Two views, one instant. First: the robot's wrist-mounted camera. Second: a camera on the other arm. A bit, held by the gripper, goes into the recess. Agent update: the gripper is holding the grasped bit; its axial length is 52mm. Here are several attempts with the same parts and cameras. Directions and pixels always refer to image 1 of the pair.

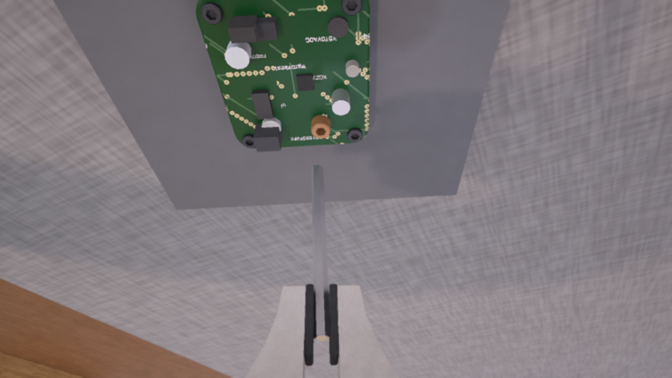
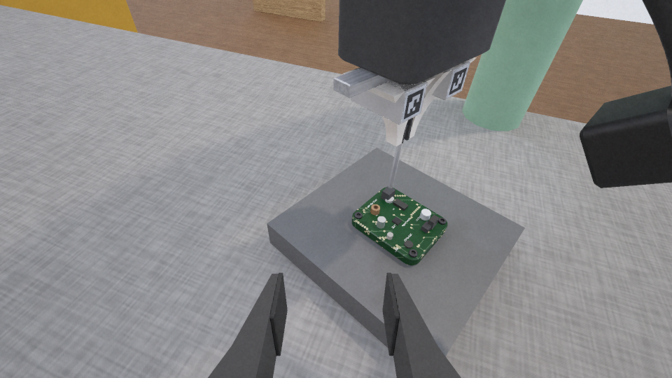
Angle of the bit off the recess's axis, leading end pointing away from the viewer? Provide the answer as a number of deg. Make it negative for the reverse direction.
1
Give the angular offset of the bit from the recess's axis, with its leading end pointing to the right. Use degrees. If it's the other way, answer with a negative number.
-2
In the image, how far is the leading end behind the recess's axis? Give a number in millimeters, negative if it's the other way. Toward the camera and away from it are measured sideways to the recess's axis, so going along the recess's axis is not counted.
-8.2

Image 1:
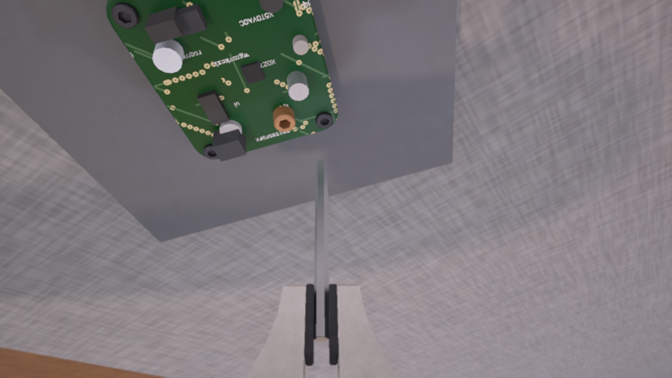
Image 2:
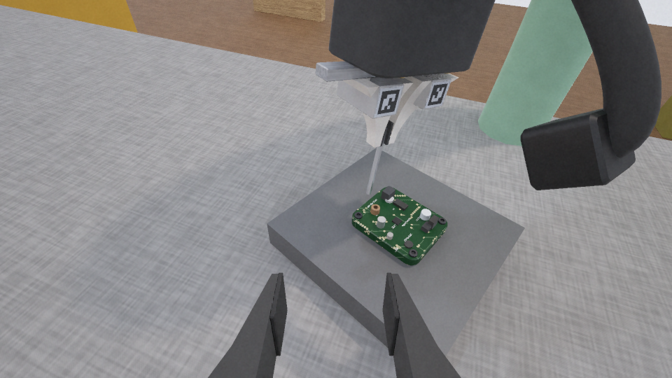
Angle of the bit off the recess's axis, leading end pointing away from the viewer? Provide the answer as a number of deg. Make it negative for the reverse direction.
-2
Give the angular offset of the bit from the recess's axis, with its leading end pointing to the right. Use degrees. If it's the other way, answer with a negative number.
8
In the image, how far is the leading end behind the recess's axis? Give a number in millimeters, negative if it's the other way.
1.6
